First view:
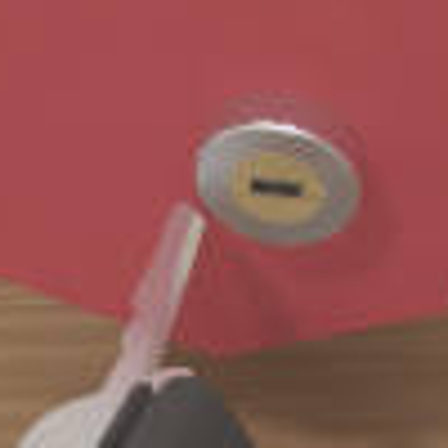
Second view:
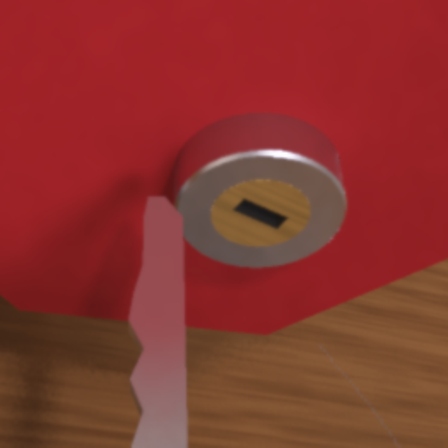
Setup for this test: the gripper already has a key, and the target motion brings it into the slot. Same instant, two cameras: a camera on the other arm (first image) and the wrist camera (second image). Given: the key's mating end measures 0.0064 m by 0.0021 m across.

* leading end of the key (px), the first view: (185, 208)
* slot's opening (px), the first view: (276, 188)
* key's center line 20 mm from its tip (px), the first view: (148, 320)
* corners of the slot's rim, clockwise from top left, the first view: (249, 178), (302, 183), (302, 197), (250, 193)
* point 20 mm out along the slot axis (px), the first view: (243, 300)
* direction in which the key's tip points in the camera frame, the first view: [0.08, -0.65, 0.76]
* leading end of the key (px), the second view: (156, 202)
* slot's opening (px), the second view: (260, 213)
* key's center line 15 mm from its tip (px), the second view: (155, 316)
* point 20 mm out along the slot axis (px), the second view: (276, 371)
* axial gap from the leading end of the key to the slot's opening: 0.2 mm
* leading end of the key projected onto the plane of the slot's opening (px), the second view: (156, 201)
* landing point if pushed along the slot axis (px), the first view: (186, 207)
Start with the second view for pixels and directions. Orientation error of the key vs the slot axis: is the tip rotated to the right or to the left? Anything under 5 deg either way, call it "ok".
ok
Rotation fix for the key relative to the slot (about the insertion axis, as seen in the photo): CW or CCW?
CW
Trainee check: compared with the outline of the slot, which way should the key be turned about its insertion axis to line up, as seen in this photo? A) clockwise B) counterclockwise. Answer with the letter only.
A
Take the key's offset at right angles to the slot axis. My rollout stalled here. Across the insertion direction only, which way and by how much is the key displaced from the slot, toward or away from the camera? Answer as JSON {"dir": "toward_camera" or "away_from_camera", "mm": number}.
{"dir": "toward_camera", "mm": 3.1}
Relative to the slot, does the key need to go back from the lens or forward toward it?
Back from the lens, 3.1 mm.
